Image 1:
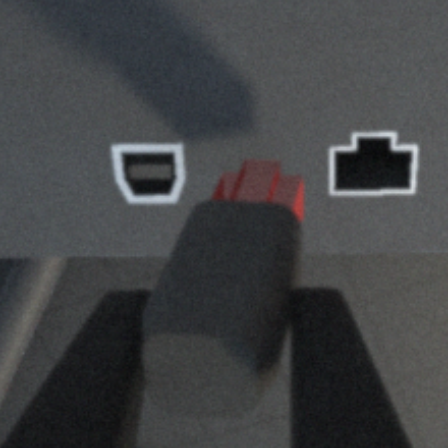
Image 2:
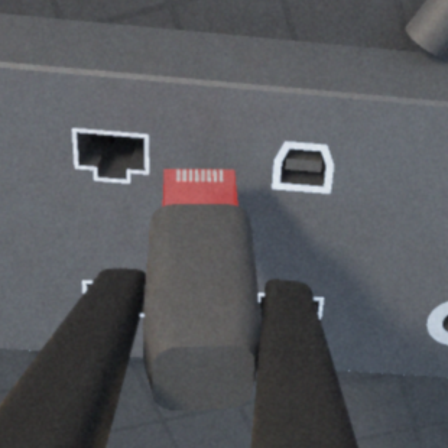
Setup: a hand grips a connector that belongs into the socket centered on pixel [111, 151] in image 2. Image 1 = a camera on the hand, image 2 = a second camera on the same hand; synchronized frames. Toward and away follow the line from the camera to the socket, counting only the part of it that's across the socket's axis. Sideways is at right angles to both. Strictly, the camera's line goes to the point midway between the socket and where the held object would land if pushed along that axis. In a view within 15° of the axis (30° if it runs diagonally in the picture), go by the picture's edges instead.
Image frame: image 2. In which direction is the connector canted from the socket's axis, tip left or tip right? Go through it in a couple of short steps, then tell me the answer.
Tip at [199, 184]
30 mm back along its center line: [201, 302]
If it were straight, that would be at [172, 298]
The difference has a component of 29.2 px right
At about 7.24 px/mm, that's 29.2 / 7.24 = 4.0 mm
Its back end leans asin(4.0 / 30) = 8° that way, so its tip points left
So: Left
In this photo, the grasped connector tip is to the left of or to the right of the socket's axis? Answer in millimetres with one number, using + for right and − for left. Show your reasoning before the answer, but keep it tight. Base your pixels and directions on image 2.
Tip at [199, 184], socket at [111, 151]
Gap along the axis ≈ 7.9 mm
Pushed straight in, it lands at [204, 161]
Its miss has a component of 91.9 px right
Scale that way ≈ 5.77 px/mm
Offset = 91.9 / 5.77 = 15.9 mm
So: +15.9
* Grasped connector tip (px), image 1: [263, 193]
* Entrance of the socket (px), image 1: [372, 170]
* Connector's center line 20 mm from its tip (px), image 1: [239, 263]
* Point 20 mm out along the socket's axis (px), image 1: [383, 237]
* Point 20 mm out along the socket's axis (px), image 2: [83, 214]
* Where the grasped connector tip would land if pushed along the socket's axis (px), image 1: [264, 169]
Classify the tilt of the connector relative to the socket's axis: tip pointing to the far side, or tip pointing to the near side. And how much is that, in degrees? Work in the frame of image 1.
1 degree to the far side
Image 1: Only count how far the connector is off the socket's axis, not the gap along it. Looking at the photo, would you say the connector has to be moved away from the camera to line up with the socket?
Yes
